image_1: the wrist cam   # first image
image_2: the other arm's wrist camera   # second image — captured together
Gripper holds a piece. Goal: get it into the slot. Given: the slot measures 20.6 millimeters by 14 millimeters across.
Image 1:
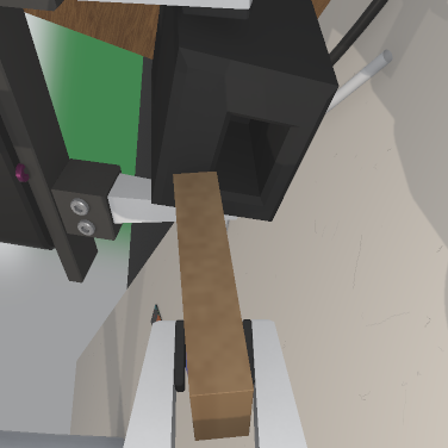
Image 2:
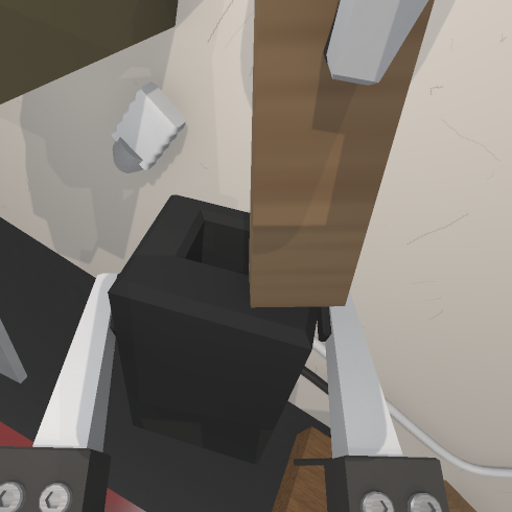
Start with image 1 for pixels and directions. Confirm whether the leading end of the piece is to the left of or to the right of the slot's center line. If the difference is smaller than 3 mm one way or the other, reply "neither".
left
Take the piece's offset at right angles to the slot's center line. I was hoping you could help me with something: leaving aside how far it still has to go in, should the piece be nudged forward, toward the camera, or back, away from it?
forward
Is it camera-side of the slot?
No.
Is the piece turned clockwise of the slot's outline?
No.
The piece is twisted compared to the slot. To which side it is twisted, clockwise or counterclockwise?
Counterclockwise
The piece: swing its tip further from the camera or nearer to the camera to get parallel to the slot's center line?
nearer
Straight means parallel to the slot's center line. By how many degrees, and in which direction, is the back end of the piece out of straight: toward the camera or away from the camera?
7.2°, toward the camera
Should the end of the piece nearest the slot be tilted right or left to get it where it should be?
right
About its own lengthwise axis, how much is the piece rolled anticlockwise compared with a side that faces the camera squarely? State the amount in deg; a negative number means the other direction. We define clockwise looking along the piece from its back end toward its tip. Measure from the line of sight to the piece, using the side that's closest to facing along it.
-3.0
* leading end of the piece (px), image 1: [196, 202]
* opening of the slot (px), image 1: [247, 164]
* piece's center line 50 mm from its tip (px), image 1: [215, 361]
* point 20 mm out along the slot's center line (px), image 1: [256, 226]
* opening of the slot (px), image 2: [241, 244]
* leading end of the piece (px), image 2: [294, 287]
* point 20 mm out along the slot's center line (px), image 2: [256, 156]
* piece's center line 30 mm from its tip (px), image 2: [317, 129]
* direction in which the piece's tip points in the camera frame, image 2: [0.04, 0.66, 0.75]
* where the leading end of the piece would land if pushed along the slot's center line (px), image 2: [292, 291]
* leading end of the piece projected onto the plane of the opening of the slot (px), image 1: [196, 198]
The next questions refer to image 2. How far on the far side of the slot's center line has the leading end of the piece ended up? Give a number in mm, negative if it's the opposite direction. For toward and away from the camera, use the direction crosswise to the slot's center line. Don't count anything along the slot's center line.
-10.3
